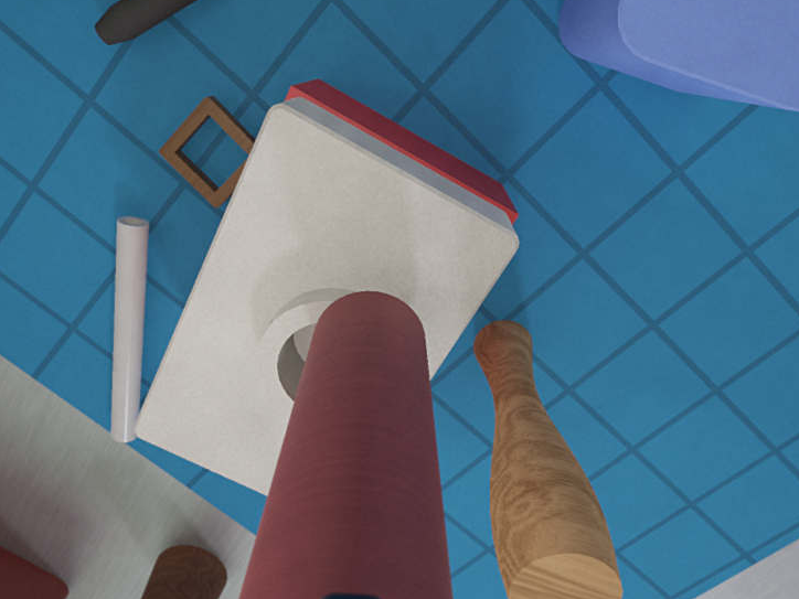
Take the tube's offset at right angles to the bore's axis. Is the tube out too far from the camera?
No
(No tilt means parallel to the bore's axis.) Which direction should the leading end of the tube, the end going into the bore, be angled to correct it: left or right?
right
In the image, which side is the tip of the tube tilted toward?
Left
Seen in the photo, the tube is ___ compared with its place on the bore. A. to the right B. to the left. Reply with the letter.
A
